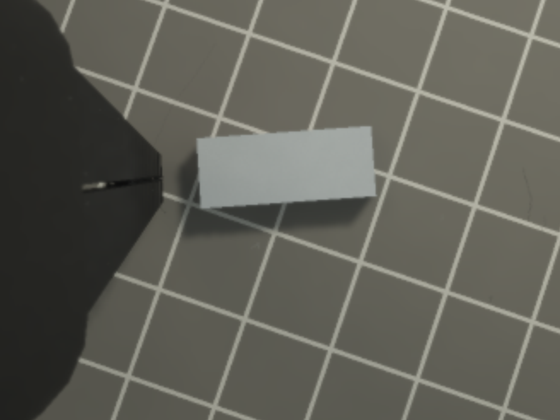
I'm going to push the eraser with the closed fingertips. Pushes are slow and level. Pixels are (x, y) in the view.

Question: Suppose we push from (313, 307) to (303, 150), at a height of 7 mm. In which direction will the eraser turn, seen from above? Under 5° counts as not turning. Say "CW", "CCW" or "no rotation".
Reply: CCW
